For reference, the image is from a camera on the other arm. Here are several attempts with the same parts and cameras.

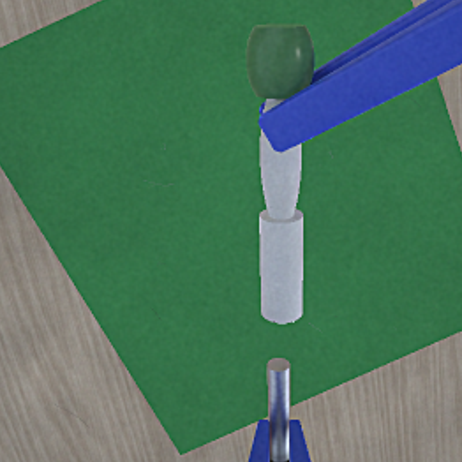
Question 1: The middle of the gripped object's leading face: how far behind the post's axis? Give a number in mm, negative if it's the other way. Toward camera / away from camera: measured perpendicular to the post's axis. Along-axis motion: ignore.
+1
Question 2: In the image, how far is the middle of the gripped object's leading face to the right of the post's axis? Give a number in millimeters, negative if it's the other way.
+1
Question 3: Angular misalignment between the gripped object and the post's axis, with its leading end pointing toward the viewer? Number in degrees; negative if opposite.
0
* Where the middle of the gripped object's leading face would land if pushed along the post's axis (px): (282, 361)
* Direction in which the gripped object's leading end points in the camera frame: [0.02, 0.94, 0.34]

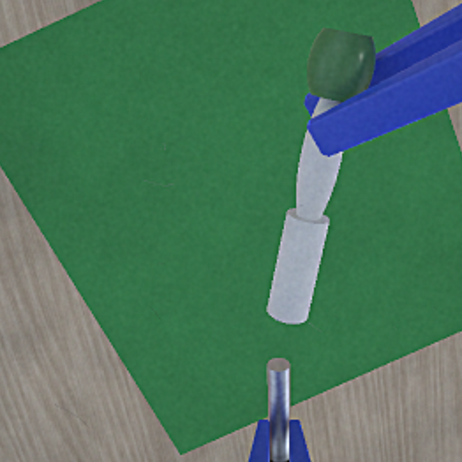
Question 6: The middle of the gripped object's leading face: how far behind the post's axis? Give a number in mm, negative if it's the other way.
+2
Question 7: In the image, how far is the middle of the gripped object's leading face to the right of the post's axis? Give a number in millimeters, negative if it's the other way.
+2
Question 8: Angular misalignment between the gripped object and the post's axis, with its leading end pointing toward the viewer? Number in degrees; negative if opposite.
+4
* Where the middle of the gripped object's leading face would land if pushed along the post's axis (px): (287, 360)
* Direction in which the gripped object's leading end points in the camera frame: [-0.18, 0.94, 0.28]

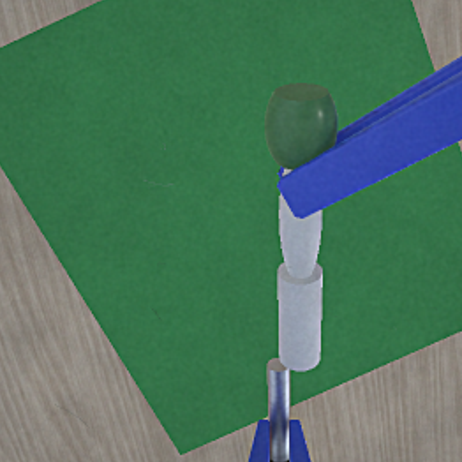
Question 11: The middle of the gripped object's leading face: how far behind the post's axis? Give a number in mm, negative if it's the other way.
-1
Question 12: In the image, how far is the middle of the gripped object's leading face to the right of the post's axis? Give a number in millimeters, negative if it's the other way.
+5
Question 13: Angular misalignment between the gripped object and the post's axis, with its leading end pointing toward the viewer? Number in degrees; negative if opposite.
-9
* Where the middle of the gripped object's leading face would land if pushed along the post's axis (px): (299, 368)
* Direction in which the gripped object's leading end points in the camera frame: [0.03, 0.88, 0.47]

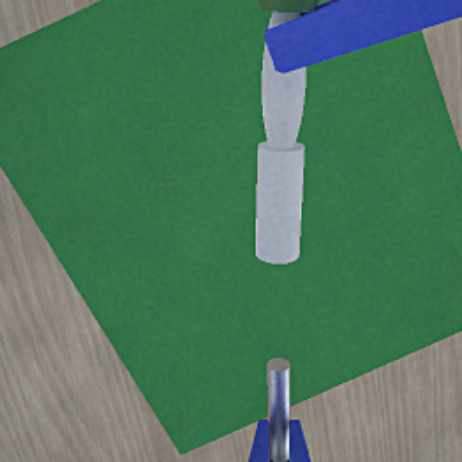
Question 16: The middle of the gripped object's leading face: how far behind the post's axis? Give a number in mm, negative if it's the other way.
-2
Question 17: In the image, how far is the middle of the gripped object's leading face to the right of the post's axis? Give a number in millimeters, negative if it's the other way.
0
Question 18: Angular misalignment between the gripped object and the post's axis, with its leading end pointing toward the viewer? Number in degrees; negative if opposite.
+2
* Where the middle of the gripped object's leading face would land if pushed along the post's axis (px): (278, 369)
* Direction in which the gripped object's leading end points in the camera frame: [-0.03, 0.95, 0.31]

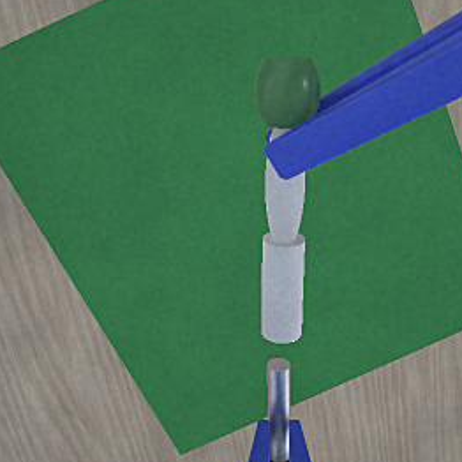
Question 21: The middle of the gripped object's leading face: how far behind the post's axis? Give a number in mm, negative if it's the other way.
+3
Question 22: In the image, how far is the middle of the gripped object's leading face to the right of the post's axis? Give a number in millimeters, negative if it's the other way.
+1
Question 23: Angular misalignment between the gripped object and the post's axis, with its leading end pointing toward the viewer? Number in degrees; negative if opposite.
+1
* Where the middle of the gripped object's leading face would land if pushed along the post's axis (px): (281, 356)
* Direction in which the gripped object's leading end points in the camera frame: [-0.01, 0.95, 0.32]
